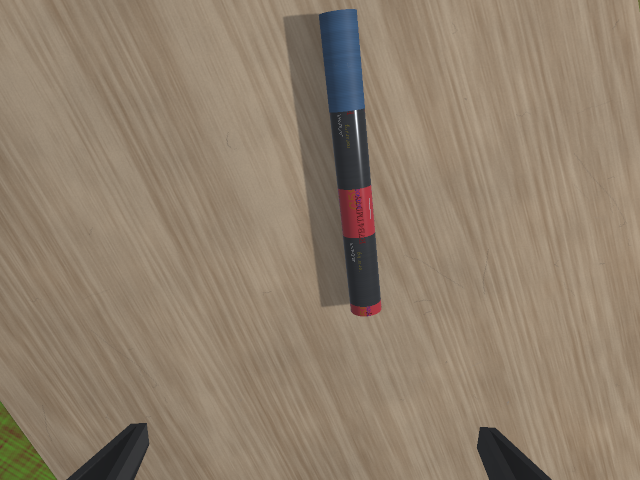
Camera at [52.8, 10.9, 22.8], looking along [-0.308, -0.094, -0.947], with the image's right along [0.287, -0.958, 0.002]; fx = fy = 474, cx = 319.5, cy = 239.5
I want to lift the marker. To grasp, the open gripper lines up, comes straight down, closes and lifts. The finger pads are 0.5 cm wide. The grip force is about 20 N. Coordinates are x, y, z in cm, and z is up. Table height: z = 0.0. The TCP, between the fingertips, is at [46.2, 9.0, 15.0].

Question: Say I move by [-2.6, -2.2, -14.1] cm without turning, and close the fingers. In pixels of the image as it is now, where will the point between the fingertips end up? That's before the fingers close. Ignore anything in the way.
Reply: [343, 287]

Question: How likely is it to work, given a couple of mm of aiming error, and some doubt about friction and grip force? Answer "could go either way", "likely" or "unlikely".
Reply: likely

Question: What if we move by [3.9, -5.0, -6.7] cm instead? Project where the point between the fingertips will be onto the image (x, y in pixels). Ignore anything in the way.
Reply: [499, 227]

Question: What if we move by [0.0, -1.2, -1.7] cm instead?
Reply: [363, 397]
